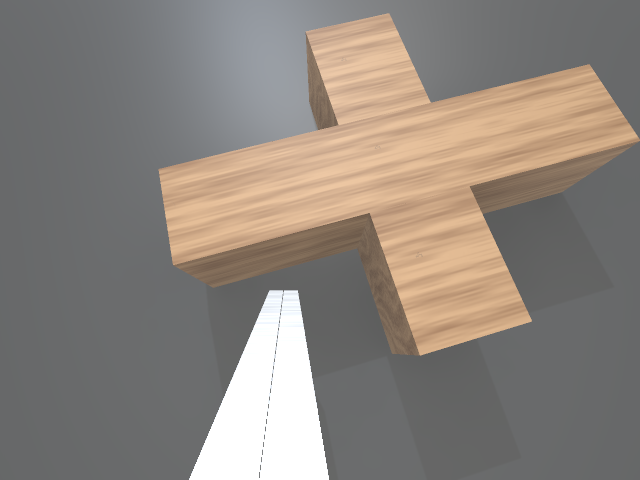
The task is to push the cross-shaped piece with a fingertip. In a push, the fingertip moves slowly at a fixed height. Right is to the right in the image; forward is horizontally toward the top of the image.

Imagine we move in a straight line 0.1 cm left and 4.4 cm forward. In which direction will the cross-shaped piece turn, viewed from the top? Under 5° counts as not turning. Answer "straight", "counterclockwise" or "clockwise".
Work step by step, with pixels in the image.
The push goes from [285, 305] to [287, 165].
In the image, it goes mostly up.
The center of mass is at [390, 182]. Projected to the push's height, it's at [394, 172].
The push's line passes left of the center of mass.
Pushing up, left of the center of mass, turns it clockwise.
Answer: clockwise

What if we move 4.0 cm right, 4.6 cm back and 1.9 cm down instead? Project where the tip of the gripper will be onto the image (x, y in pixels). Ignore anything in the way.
[424, 472]
